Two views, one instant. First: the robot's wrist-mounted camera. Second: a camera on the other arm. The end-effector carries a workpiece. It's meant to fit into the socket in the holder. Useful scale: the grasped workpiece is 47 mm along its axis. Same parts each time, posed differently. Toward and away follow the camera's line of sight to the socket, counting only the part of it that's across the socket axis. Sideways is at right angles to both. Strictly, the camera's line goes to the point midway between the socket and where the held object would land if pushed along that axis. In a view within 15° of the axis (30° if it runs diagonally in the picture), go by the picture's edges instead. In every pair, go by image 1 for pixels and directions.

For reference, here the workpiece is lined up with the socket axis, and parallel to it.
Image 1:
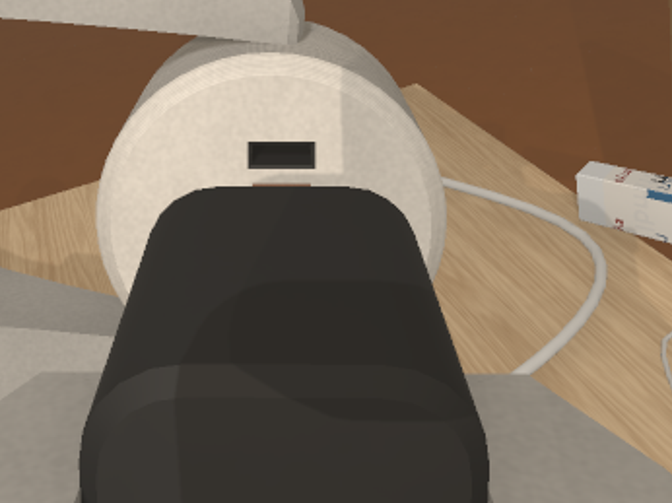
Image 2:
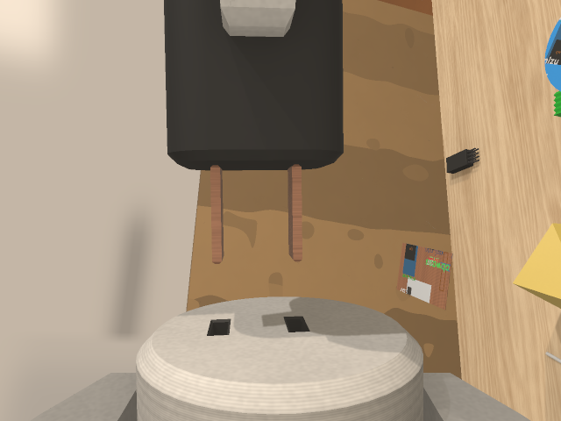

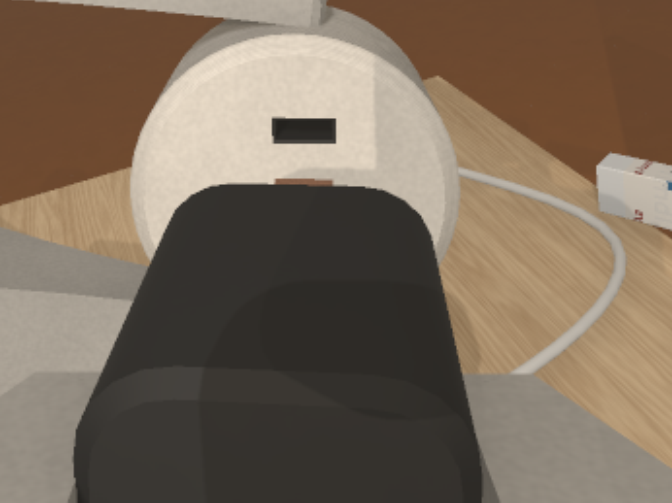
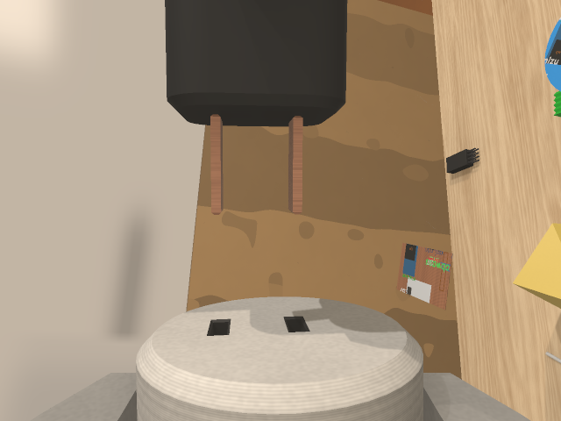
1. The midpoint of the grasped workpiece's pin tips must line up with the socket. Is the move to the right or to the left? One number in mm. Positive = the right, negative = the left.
0.0

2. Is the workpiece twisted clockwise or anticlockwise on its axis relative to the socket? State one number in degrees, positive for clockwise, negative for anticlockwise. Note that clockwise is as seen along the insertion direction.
0

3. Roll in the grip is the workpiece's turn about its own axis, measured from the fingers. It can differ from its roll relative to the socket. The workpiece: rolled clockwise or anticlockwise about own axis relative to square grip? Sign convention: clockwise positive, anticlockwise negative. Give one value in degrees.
0

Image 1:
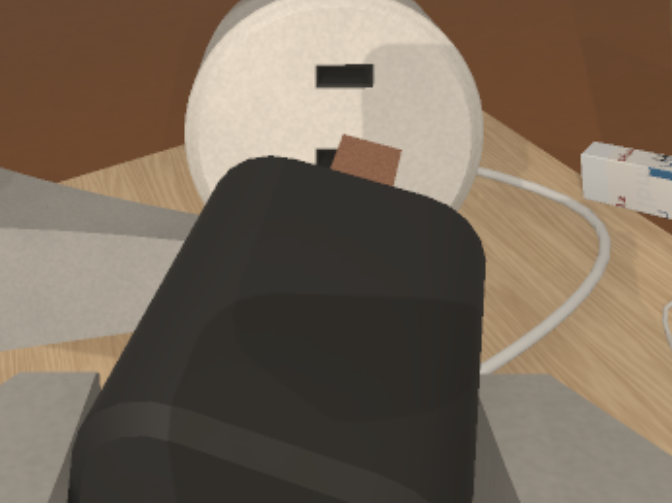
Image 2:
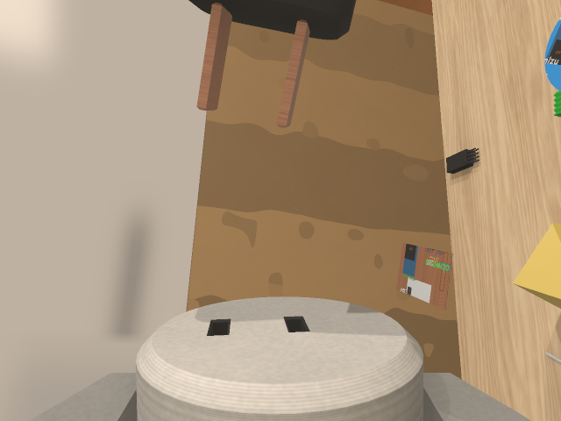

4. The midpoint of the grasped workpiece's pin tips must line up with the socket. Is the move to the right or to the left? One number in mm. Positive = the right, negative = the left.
+0.4

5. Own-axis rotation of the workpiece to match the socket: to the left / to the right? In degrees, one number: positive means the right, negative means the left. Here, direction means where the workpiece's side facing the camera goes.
-11

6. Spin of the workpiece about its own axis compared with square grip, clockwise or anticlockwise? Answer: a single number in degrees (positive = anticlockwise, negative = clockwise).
-10

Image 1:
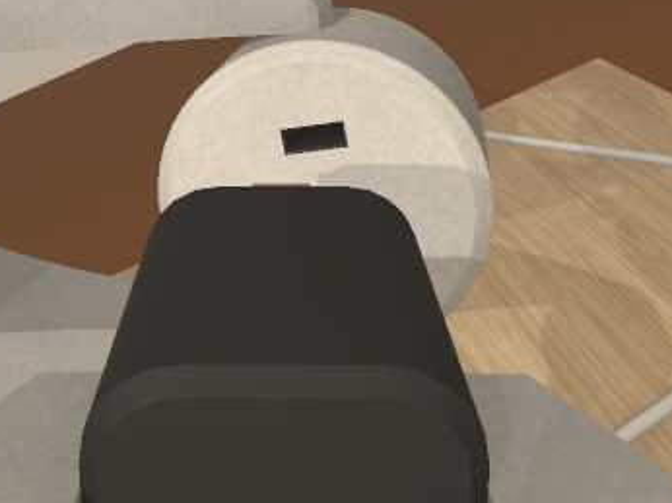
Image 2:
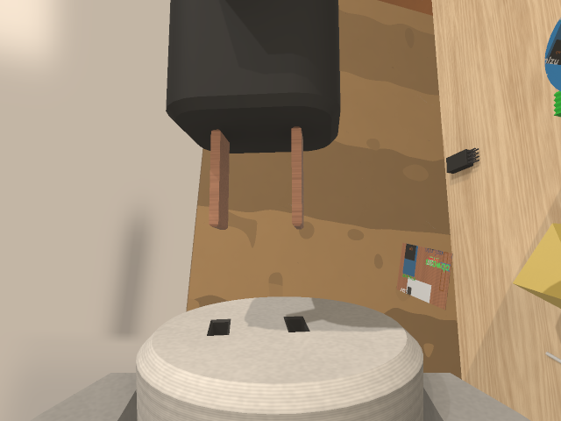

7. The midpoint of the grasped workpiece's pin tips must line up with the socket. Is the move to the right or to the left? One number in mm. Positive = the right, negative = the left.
+2.2

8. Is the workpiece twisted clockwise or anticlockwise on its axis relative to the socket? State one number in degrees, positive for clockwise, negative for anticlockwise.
+11

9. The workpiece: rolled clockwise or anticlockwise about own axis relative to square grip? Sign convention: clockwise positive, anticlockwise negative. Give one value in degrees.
0

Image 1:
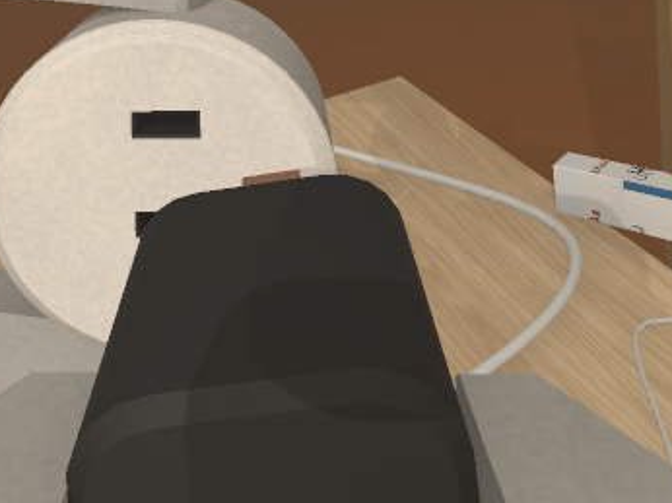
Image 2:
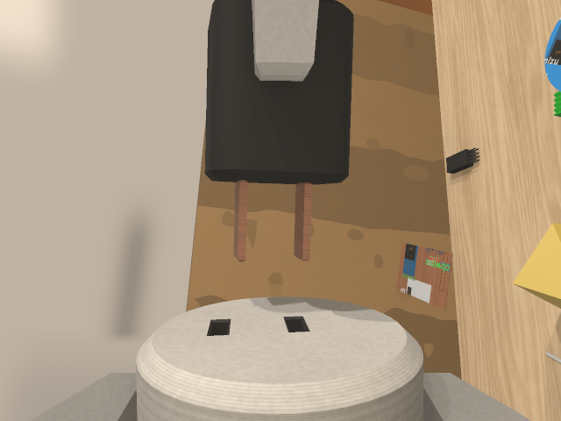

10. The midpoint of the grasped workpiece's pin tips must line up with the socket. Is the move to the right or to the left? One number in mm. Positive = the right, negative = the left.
-14.0

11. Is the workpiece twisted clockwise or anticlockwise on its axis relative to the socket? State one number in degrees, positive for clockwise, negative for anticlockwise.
-9

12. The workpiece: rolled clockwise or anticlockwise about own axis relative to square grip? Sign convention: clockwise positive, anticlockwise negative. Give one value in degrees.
-9

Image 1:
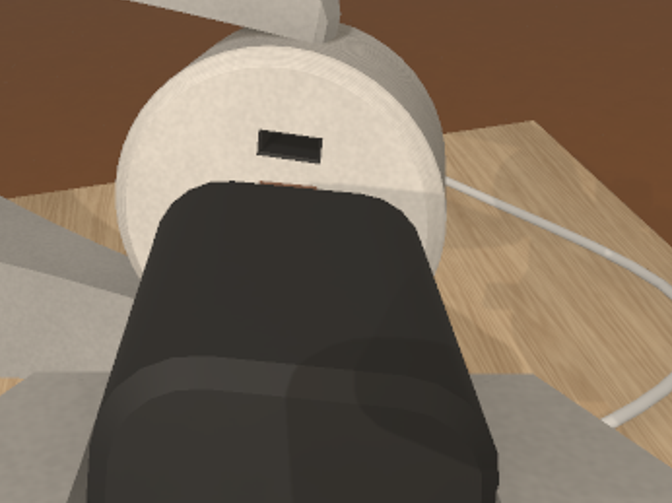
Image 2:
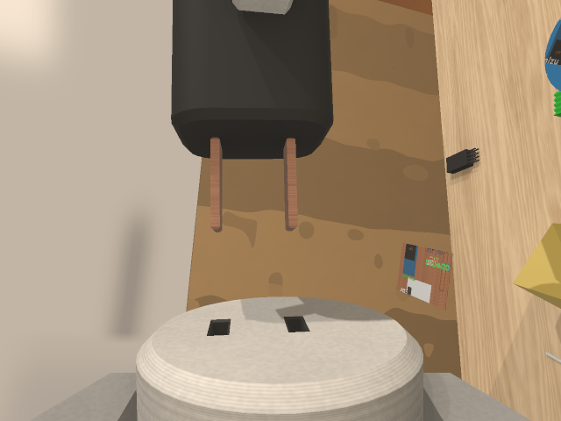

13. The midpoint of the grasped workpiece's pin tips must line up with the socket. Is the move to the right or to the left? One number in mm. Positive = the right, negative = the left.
-2.1

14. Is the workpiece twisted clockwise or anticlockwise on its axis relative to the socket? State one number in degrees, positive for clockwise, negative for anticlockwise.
0

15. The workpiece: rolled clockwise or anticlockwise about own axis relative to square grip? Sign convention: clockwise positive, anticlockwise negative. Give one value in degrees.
+6
